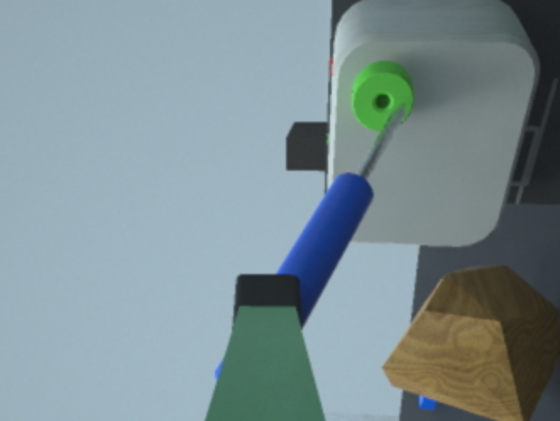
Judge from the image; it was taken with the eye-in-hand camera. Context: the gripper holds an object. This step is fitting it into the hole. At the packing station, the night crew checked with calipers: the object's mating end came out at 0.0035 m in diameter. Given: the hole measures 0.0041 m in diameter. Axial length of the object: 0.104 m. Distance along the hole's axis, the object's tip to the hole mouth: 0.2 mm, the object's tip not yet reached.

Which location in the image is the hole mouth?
[382, 102]
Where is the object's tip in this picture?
[404, 103]
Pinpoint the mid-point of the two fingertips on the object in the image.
[266, 340]
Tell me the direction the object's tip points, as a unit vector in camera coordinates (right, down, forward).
[0.41, -0.72, 0.56]
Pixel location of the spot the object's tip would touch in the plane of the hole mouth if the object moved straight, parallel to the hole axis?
[404, 102]
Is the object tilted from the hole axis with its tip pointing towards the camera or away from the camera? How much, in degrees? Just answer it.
towards, 3 degrees
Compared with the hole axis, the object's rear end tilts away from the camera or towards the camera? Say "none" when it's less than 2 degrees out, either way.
away
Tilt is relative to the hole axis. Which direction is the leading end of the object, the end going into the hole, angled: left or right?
right
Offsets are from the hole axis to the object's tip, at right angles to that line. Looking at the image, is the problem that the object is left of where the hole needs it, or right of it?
It's right of it.
